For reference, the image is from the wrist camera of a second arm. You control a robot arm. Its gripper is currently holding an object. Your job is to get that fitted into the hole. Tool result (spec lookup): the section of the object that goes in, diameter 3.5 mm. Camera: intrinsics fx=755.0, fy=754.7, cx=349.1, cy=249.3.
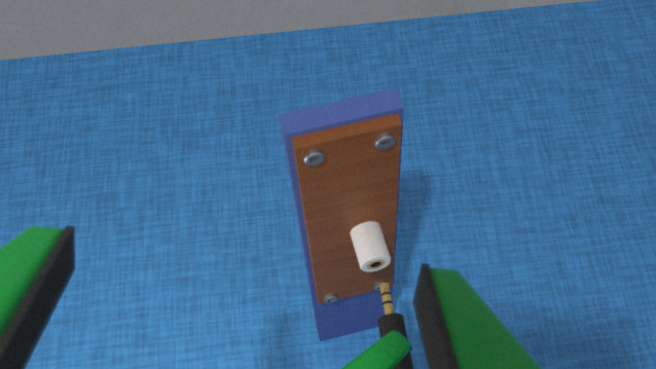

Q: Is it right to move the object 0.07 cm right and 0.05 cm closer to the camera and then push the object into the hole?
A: No. That move goes the wrong way. Swing the object's rear end 6° right, pivoting on its tip. Move the object 0.07 cm left and 0.05 cm closer to the camera. Then guide it straight in.
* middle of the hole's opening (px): (375, 264)
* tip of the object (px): (383, 283)
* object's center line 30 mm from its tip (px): (398, 361)
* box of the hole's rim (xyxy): [370, 261, 381, 267]
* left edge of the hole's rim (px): (370, 266)
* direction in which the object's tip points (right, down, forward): [-0.15, -0.87, 0.48]
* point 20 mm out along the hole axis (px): (391, 313)
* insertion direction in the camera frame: [-0.25, -0.85, 0.45]
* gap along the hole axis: 0.79 cm
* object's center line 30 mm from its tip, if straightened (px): (407, 359)
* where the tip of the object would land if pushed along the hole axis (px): (377, 264)
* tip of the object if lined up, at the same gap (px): (381, 283)
